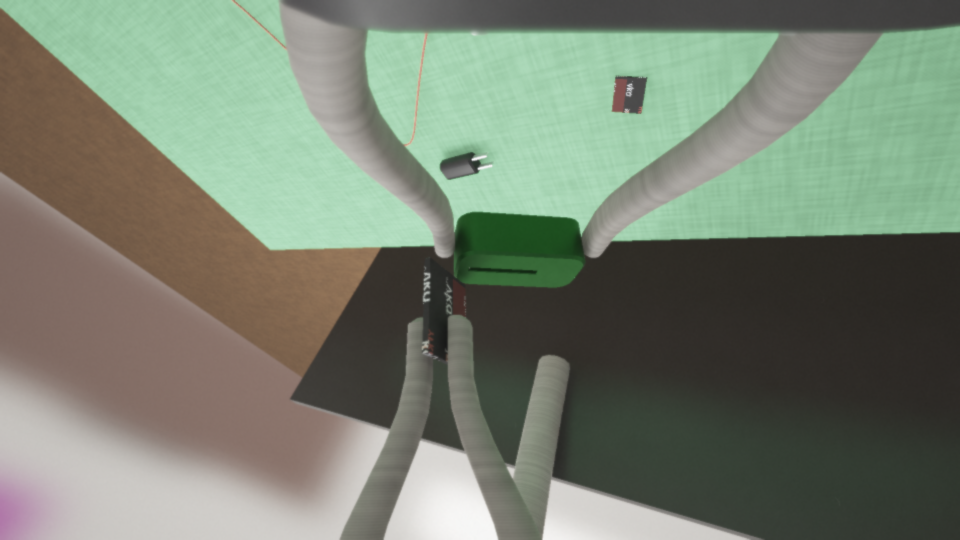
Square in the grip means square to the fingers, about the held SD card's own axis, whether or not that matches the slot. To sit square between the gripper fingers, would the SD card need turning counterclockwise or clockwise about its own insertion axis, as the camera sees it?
Clockwise

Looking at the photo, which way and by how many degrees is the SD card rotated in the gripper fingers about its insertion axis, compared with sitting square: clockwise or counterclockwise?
counterclockwise, 19.5°

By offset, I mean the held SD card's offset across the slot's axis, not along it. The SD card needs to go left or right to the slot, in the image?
Right

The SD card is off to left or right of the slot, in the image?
Left

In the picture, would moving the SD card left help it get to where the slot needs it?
No

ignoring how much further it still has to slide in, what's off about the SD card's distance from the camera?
it's too close

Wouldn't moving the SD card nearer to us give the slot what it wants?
No

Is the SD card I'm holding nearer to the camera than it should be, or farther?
It's nearer than it should be.

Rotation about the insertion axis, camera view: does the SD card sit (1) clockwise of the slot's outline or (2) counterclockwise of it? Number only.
1

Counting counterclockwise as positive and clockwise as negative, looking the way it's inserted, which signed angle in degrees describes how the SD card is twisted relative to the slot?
-53.9°
